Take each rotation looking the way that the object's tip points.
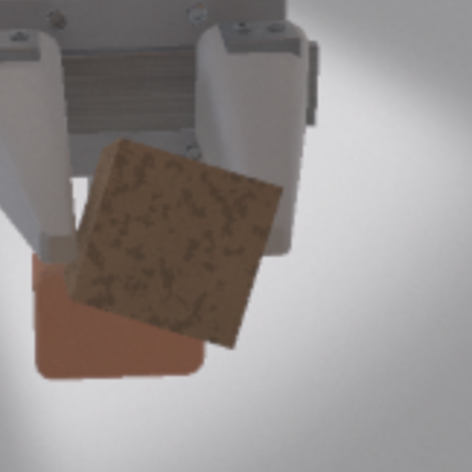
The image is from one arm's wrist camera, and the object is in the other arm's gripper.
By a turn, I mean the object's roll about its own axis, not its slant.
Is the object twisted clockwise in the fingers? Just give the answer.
no
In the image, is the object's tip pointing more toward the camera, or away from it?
toward
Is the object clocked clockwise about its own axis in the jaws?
no
